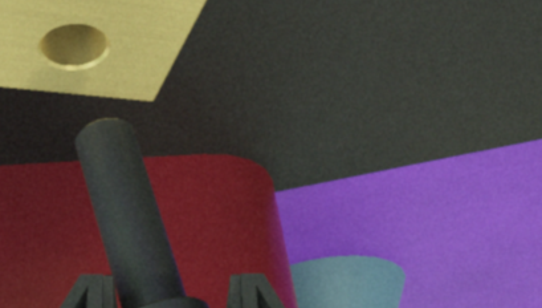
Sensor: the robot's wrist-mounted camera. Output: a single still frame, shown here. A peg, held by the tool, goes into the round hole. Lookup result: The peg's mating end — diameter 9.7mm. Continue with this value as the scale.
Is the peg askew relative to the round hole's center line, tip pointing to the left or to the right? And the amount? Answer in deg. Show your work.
Tip at (103,133)
30 mm back along its center line: (153,300)
If it were straight, that would be at (121,306)
The difference has a component of 32.4 px to the right
At about 6.88 px/mm, that's 32.4 / 6.88 = 4.7 mm
Its tail end leans asin(4.7 / 30) = 9° that way, so its tip points to the left
Final answer: 9 degrees left
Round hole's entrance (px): (74,47)
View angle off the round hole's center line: 51 degrees
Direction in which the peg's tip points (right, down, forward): [-0.27, -0.85, 0.46]
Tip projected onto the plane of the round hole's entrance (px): (94,45)
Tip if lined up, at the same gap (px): (82,135)
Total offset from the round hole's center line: 3.4 mm
